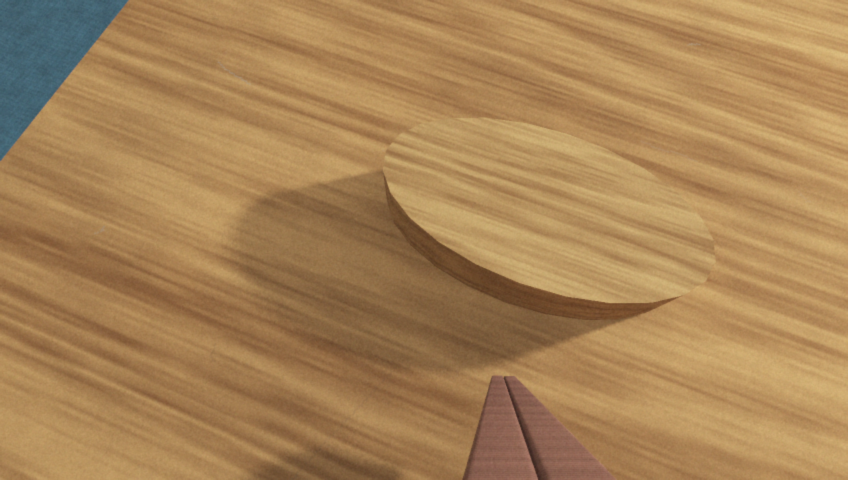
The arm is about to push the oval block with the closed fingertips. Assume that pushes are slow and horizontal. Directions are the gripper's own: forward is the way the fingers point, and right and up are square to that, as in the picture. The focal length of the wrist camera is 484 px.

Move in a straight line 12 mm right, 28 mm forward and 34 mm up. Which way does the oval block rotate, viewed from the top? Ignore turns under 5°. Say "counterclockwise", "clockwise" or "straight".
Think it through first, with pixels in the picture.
The push goes from (500, 403) to (538, 219).
In the picture, it goes mostly up.
The center of mass is at (535, 219). Projected to the push's height, it's at (540, 210).
The push's line passes through the center of mass.
Pushing up, through the center of mass, slides it with almost no turn.
Answer: straight

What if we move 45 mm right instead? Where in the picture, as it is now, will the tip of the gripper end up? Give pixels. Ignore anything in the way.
(703, 404)

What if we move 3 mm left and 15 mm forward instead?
(480, 366)

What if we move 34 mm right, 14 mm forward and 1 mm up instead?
(629, 364)

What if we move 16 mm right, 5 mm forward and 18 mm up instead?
(577, 321)
